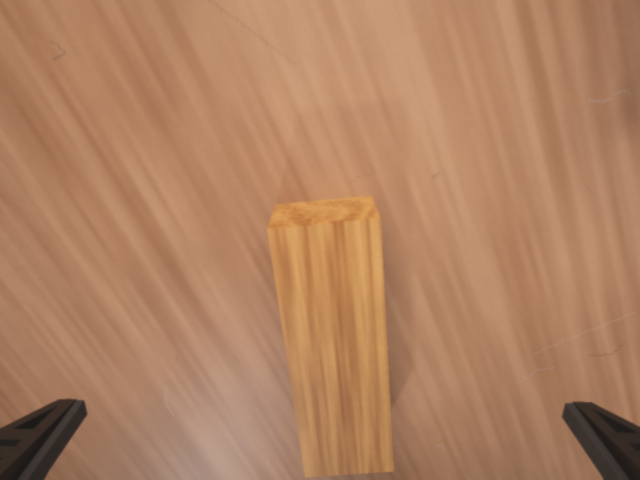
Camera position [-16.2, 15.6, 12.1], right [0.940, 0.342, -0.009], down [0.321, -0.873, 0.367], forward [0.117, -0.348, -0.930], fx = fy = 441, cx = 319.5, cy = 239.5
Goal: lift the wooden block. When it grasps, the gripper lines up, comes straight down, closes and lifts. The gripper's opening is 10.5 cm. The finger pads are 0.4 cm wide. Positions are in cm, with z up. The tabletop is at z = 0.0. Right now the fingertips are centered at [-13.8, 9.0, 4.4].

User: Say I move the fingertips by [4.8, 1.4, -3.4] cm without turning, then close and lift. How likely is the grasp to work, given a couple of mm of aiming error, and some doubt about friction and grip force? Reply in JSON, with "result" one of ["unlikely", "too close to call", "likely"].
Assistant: {"result": "unlikely"}
